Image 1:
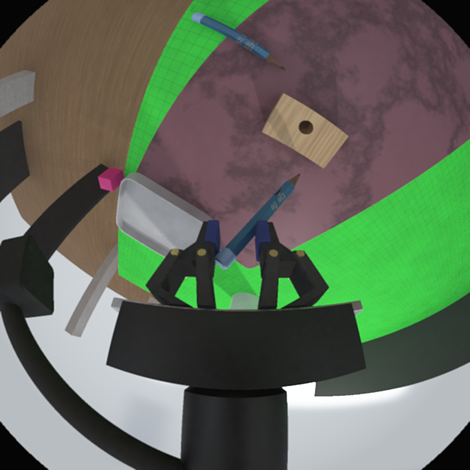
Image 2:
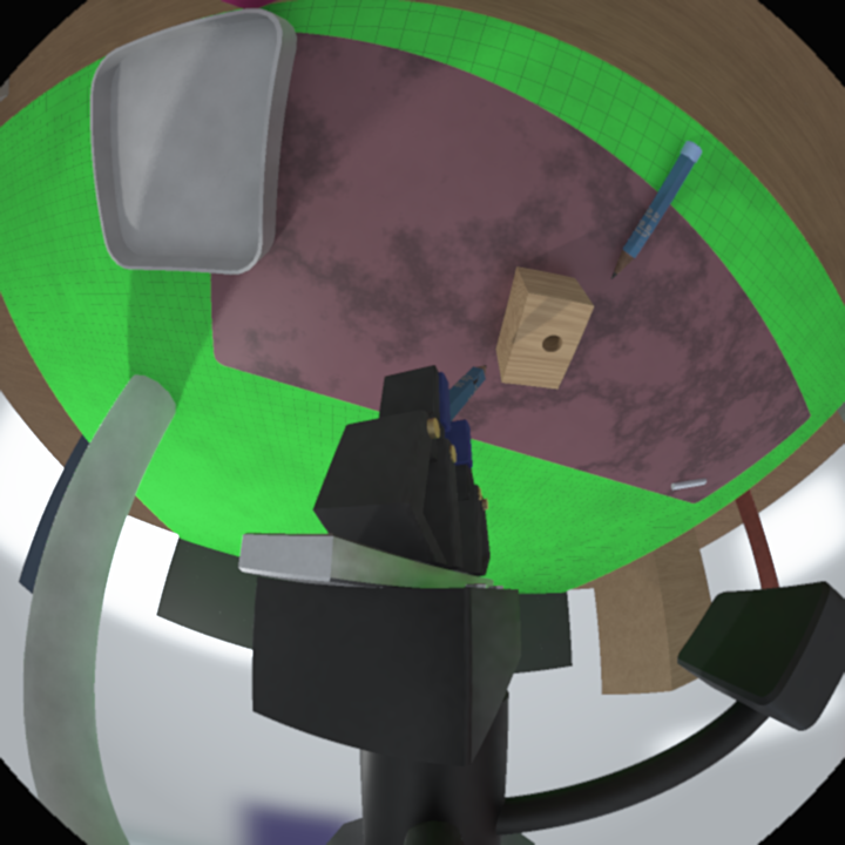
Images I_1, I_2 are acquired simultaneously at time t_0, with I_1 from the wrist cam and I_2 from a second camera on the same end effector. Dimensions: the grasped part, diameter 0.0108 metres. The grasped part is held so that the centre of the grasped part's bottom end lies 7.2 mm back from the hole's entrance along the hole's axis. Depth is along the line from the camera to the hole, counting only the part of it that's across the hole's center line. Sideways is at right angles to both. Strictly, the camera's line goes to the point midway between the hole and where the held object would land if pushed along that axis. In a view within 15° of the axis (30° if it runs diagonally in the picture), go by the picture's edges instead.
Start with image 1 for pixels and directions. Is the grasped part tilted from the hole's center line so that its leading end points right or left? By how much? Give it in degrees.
30.9° right
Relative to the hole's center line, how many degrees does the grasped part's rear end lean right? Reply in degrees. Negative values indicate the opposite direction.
-30.9
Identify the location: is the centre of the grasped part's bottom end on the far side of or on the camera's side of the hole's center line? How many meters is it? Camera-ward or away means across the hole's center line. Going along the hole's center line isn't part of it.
0.0367 m to the far side
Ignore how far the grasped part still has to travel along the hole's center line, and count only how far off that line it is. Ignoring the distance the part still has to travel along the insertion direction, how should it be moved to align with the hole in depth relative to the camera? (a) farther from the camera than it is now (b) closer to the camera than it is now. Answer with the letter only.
b
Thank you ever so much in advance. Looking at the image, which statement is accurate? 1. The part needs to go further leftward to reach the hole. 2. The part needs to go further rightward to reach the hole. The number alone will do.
2
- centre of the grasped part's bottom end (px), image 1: (299, 173)
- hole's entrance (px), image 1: (306, 127)
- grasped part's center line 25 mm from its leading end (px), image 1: (286, 188)
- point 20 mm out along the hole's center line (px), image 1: (309, 132)
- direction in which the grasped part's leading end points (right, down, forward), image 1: [0.63, -0.68, 0.38]
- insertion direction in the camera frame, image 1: [0.20, -0.69, 0.69]
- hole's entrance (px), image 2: (552, 343)
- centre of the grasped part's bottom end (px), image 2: (485, 365)
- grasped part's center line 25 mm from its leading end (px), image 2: (474, 378)
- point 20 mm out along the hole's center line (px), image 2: (560, 365)
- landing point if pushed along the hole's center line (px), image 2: (484, 358)
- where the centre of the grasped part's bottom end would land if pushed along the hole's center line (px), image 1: (299, 170)
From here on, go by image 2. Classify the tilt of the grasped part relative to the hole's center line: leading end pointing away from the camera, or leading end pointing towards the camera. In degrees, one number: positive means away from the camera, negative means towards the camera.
29.2
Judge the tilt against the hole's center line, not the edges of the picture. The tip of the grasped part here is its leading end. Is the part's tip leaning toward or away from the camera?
It's leaning away from the camera.
